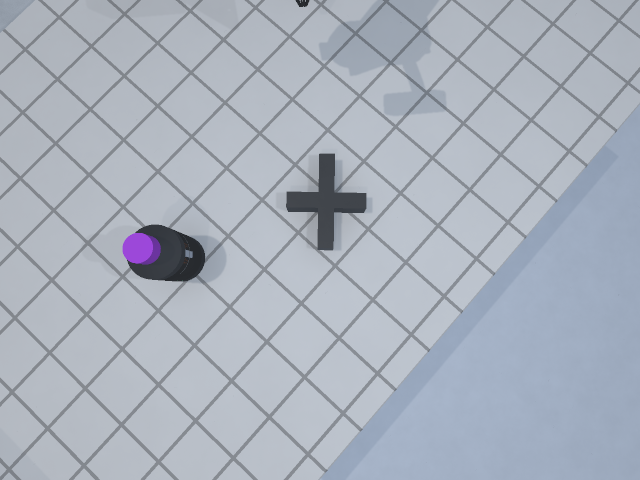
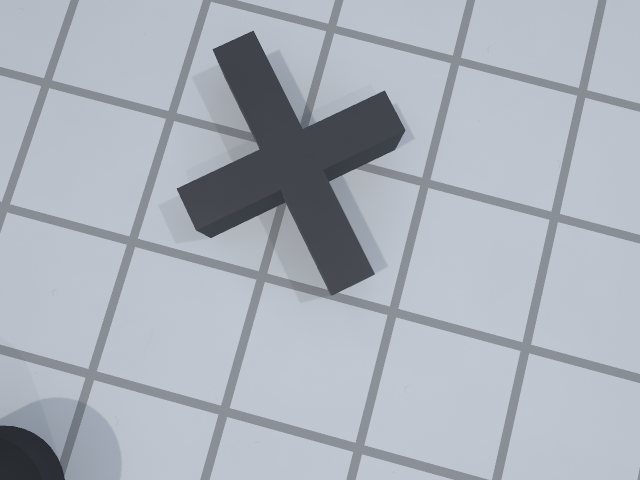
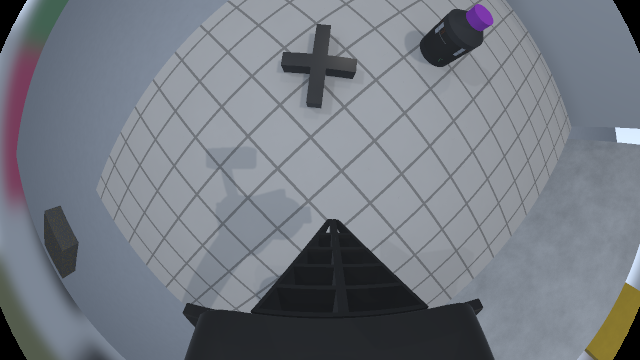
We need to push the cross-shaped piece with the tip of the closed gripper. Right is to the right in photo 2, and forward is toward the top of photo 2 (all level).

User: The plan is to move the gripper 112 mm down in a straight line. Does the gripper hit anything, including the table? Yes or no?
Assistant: No
